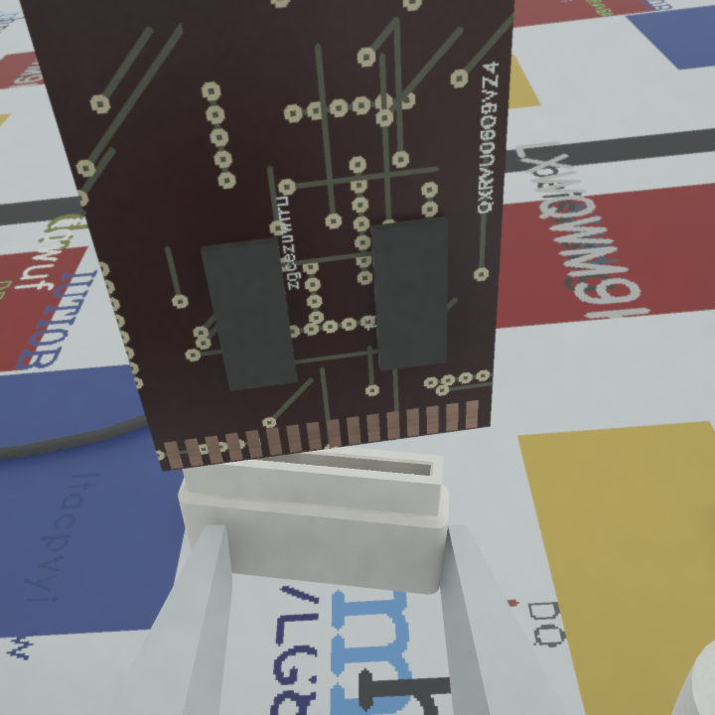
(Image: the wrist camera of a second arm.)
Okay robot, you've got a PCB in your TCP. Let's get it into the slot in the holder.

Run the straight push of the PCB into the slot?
No. Swing the PCB's tail end 3° right and 4° toward the camera, pivoting on its tip. Roll it 14° clockwise, as seen from its tail end. Move the PCB 2.0 mm left and 20.1 mm away from the camera. Then slide it straight in.
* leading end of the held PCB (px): [327, 445]
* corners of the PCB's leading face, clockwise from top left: [163, 462], [486, 417], [490, 428], [162, 473]
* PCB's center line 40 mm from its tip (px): [278, 31]
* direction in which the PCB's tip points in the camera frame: [0.08, 0.80, 0.60]
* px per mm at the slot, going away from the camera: 5.2
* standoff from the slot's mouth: 24.1 mm
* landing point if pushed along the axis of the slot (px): [331, 579]
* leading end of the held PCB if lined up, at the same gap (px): [304, 325]
